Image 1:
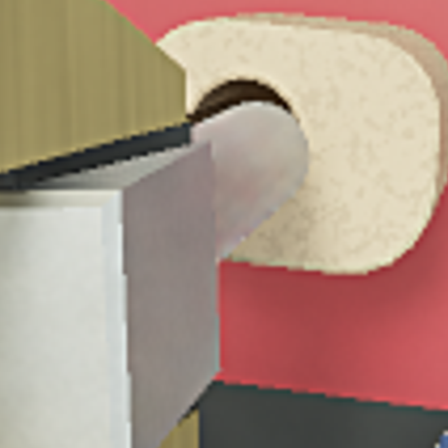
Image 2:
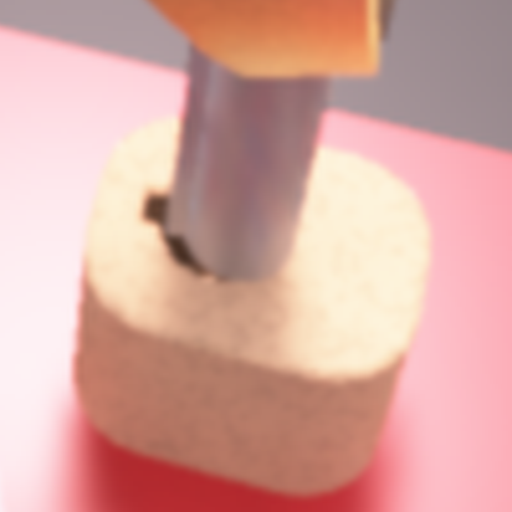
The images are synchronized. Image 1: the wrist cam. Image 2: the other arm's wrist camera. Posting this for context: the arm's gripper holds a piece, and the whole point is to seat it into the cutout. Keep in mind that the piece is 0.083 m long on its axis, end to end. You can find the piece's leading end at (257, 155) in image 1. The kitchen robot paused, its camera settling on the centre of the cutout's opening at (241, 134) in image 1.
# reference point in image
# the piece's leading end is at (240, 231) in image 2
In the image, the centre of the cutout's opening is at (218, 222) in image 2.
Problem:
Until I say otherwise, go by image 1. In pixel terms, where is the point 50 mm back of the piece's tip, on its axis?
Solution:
(135, 236)
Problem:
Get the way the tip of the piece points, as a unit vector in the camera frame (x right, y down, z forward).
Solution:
[0.10, -0.03, 0.99]
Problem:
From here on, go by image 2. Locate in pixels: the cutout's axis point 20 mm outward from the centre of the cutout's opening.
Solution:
(233, 135)
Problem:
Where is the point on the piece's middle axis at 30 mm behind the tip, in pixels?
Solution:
(265, 98)
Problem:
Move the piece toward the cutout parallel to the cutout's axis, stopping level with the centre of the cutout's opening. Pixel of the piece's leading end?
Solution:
(238, 242)
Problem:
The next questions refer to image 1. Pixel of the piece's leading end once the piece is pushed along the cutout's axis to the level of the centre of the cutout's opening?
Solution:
(261, 152)
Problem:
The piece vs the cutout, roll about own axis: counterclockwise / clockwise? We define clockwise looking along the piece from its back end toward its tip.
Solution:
Counterclockwise
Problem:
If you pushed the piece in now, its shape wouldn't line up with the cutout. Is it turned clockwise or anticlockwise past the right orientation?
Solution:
It's turned anticlockwise past it.
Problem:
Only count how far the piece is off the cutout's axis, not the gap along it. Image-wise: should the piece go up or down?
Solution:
Up
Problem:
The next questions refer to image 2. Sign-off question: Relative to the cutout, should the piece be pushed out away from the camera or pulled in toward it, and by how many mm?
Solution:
Out away from the camera, 2.2 mm
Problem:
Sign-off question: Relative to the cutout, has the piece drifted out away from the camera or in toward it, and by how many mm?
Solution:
In toward the camera, 2.2 mm
